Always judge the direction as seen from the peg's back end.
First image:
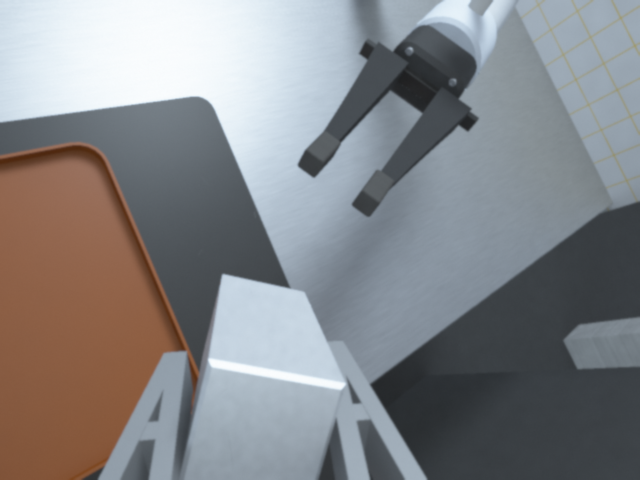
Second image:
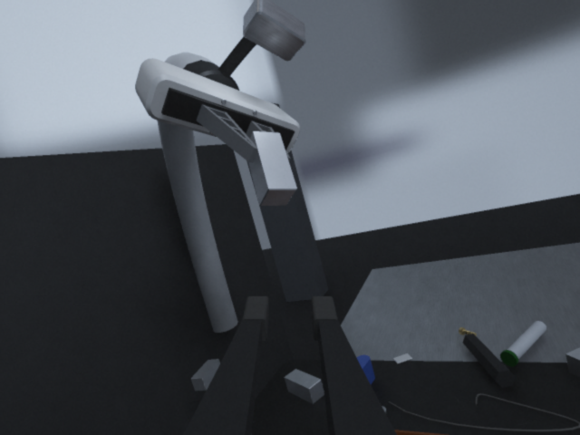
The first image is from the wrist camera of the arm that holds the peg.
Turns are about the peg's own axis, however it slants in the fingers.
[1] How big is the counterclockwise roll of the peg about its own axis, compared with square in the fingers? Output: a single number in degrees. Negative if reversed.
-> -15.8
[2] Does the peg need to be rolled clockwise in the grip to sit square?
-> no
